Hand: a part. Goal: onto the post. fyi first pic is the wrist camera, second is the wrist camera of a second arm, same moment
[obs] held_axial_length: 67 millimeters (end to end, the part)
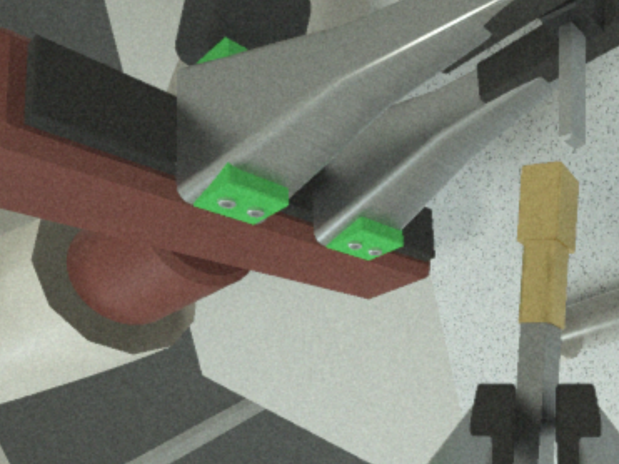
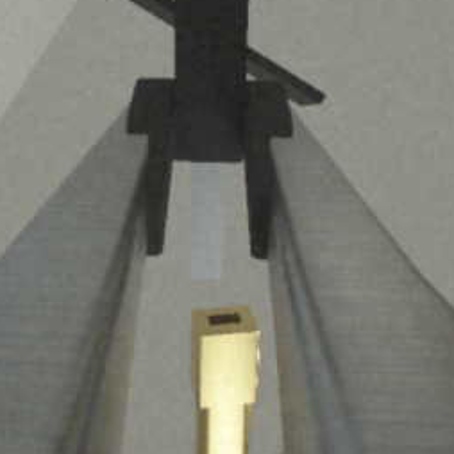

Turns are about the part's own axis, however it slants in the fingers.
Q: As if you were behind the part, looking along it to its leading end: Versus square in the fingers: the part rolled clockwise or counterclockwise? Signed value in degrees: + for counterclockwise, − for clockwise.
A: 22

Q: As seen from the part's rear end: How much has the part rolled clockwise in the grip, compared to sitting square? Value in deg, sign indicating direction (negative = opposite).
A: -22
